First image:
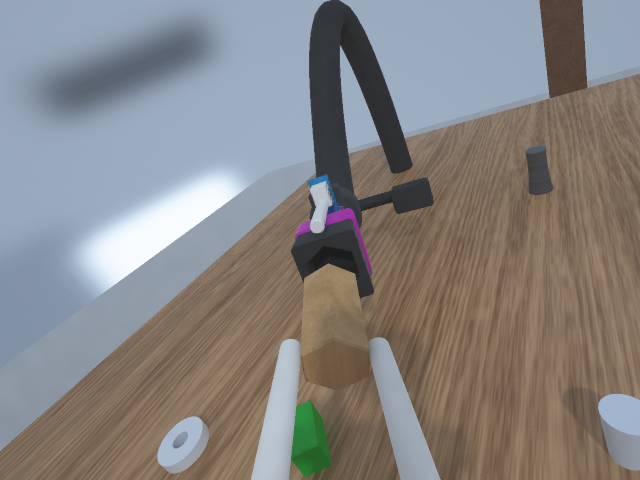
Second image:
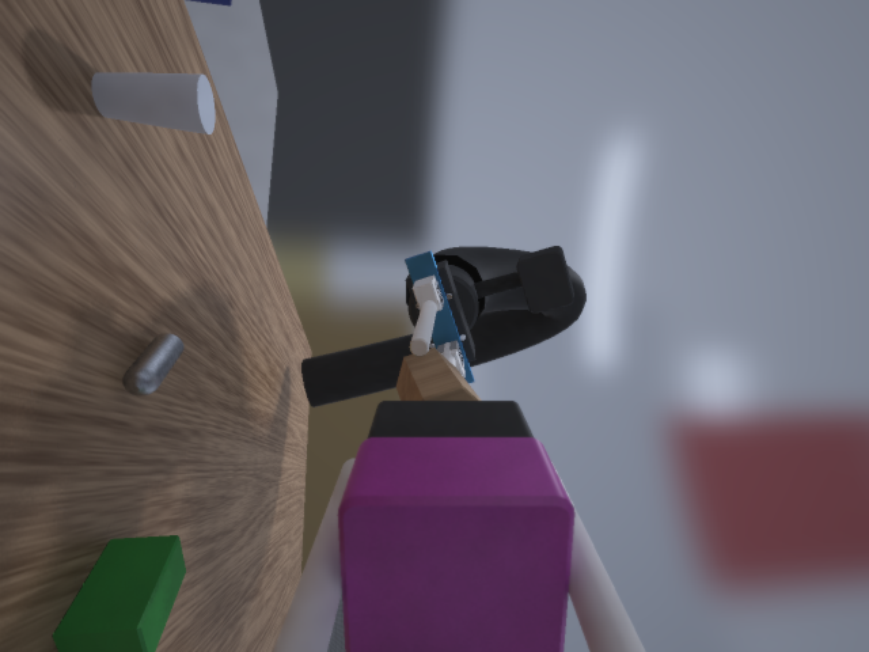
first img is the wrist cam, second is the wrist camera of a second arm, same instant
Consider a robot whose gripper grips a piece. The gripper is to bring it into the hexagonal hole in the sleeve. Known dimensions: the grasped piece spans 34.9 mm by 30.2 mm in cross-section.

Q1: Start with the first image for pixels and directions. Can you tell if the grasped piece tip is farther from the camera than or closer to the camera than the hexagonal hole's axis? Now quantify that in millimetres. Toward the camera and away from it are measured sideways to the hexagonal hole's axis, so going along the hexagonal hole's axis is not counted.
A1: 2.2 mm closer
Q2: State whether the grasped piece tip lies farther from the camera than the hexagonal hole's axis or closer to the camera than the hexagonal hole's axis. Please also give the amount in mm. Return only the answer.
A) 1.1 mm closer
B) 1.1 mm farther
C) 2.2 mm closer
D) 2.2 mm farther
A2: C
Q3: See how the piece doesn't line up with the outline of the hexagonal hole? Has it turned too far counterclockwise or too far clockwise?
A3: clockwise
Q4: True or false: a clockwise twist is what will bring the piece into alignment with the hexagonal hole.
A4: False
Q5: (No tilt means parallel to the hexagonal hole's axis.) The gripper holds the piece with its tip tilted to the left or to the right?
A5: The tip is tilted to the left.
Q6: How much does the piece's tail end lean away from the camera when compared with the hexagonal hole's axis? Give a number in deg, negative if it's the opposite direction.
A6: 11
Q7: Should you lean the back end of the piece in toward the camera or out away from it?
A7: toward
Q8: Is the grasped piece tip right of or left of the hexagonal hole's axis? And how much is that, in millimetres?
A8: 0.8 mm left
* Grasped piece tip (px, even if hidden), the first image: (330, 286)
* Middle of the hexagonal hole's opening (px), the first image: (332, 271)
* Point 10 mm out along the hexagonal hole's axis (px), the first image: (332, 277)
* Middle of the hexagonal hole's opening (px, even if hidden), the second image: (448, 458)
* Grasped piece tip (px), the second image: (451, 423)
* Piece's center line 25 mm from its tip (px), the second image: (439, 400)
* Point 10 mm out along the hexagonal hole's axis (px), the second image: (447, 445)
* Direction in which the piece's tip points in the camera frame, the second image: [0.20, 0.23, -0.95]
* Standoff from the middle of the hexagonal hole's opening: 28.5 mm
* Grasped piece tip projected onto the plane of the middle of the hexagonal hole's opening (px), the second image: (454, 458)
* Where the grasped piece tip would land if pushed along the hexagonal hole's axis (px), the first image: (332, 268)
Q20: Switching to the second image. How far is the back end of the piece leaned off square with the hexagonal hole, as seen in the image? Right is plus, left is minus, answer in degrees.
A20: -12°
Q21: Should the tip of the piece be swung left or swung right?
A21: It should be swung left.
